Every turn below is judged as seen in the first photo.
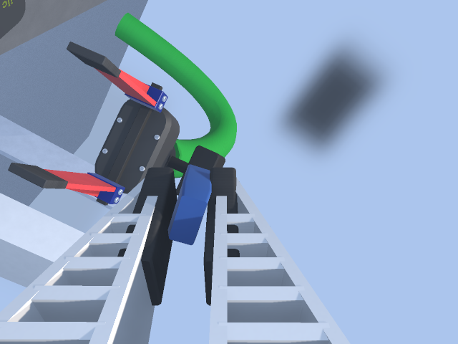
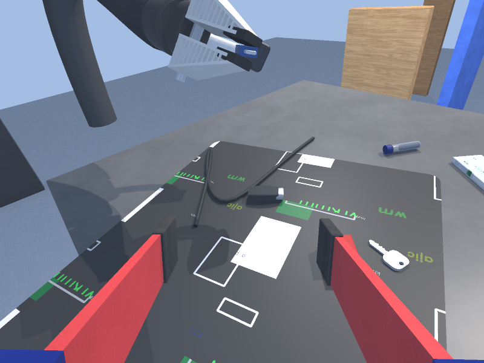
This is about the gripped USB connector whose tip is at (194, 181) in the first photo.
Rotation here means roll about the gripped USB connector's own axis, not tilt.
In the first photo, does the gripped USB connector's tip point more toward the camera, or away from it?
away

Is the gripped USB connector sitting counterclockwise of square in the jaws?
no
